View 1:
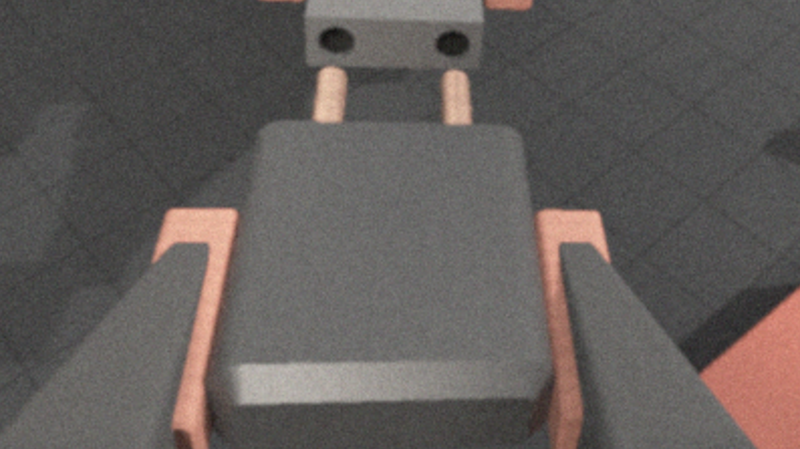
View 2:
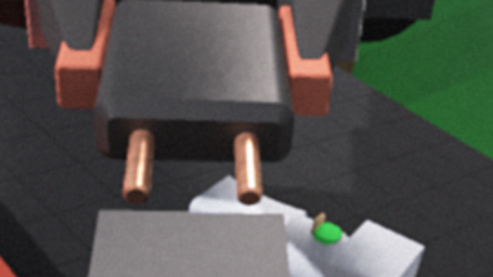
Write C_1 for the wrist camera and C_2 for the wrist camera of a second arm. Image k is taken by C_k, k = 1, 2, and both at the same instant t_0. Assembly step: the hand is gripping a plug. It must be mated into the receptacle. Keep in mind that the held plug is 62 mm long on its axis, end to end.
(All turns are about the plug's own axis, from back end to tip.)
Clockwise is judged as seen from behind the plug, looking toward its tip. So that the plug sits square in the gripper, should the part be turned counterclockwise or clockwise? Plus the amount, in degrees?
0°

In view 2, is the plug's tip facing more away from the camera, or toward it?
toward
